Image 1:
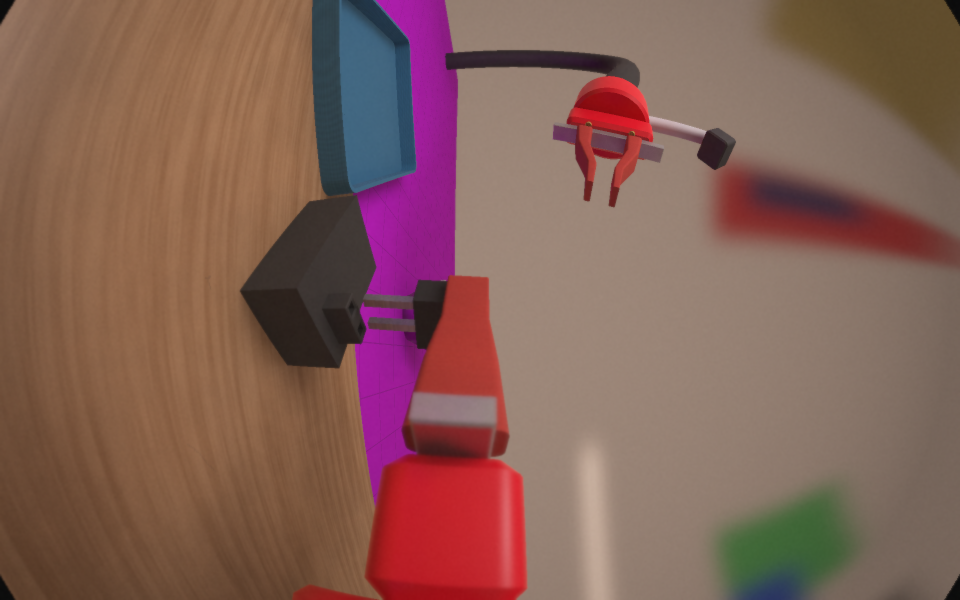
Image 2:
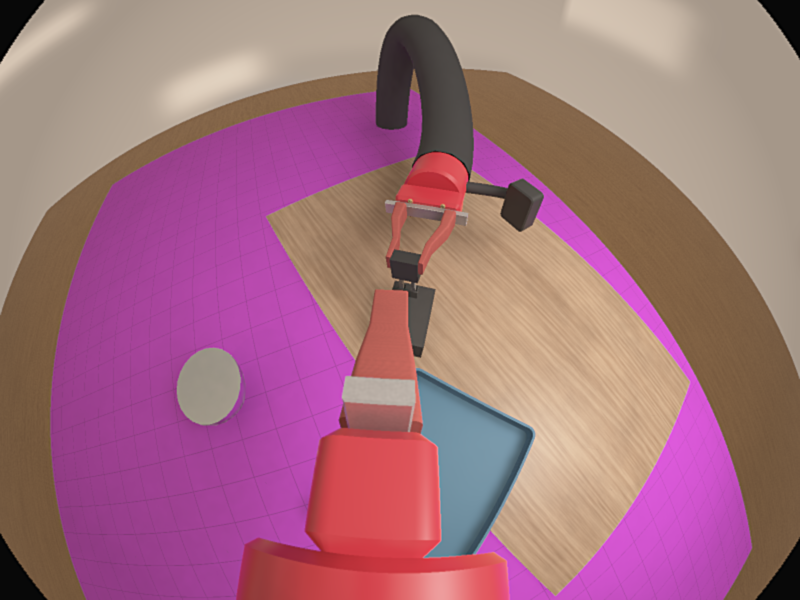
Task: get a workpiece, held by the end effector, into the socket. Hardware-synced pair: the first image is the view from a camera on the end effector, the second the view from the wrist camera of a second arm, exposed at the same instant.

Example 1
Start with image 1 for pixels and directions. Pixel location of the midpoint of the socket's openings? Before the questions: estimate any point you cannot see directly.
(357, 319)

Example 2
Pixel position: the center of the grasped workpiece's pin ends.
(367, 311)

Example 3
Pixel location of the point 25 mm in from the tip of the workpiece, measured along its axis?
(427, 315)

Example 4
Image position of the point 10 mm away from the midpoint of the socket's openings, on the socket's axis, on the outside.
(380, 319)

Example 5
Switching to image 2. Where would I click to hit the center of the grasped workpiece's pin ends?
(407, 288)

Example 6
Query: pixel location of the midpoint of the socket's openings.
(408, 287)

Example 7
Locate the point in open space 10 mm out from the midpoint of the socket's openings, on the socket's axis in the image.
(409, 281)

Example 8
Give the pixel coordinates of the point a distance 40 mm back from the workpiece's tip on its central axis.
(405, 262)

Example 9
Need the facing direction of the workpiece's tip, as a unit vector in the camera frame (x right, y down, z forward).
[0.06, 0.55, 0.83]

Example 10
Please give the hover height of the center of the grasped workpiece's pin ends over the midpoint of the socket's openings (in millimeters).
3.2 mm

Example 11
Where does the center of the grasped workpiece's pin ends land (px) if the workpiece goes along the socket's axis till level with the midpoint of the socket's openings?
(407, 290)

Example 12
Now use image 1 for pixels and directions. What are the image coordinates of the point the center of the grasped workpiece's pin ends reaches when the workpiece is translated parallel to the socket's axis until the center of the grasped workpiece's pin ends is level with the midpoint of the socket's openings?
(359, 311)

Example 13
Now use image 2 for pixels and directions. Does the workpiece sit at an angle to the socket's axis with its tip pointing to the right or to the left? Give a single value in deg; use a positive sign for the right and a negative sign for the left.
6

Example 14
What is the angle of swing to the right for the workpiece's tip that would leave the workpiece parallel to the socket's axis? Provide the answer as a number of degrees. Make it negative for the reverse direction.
-6

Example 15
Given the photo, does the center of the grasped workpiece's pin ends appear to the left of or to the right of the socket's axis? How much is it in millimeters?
Left, 0.4 mm

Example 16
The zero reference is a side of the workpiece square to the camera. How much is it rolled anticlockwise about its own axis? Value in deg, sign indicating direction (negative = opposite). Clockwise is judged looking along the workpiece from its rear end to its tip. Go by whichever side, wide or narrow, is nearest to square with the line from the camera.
-20

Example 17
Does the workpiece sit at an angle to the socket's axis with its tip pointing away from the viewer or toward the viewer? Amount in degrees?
Toward, 1°

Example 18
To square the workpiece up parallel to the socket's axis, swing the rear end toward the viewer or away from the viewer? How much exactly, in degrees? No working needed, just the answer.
Toward, 1°

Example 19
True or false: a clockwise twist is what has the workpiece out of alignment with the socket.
True

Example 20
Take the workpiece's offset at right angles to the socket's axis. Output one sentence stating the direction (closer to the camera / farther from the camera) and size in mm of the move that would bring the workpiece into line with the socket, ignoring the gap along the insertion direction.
Move it 4.0 mm farther from the camera.

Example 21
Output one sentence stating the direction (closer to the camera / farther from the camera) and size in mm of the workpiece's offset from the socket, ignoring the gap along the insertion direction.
The workpiece is 4.0 mm closer to the camera.
